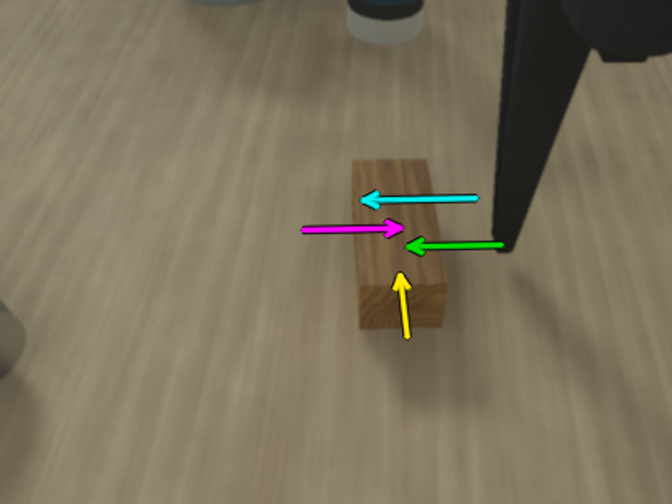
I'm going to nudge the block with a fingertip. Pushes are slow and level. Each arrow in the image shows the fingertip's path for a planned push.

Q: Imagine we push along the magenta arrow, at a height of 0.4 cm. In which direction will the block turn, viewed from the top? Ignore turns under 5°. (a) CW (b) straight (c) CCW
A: a
